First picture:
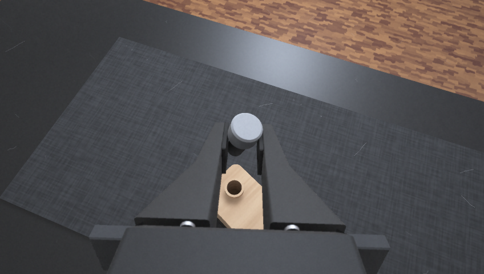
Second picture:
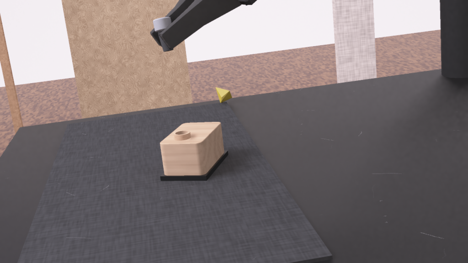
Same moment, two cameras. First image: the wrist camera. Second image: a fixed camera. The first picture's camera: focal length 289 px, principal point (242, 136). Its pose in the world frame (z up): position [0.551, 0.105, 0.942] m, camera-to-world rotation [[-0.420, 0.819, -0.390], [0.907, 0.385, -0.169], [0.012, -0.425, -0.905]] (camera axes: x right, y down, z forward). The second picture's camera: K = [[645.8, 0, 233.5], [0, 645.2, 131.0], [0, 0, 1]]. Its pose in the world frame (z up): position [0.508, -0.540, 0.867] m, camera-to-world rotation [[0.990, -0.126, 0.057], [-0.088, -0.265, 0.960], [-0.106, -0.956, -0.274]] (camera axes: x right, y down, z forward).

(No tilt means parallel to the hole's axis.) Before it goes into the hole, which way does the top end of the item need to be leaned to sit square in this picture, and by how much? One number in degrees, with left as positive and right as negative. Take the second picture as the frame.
-4.7°

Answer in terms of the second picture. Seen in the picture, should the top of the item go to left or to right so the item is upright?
right

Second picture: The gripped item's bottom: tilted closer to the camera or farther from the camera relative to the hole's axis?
Closer

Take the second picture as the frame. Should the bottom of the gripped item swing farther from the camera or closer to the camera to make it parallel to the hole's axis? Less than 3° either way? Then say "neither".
Farther
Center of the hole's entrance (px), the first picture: (234, 187)
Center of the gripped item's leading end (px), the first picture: (234, 148)
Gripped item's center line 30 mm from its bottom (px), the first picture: (247, 127)
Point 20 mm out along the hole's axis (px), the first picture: (234, 180)
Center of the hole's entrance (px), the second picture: (181, 132)
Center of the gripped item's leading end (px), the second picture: (168, 50)
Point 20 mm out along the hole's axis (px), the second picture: (179, 113)
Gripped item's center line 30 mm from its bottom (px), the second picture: (161, 19)
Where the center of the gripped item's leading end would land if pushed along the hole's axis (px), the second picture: (179, 132)
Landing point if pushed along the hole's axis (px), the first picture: (235, 185)

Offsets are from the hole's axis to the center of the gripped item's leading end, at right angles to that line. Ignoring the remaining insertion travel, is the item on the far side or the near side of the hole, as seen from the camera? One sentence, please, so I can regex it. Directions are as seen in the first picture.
It is on the far side.

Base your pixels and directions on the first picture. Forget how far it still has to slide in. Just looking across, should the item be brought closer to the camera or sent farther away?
closer
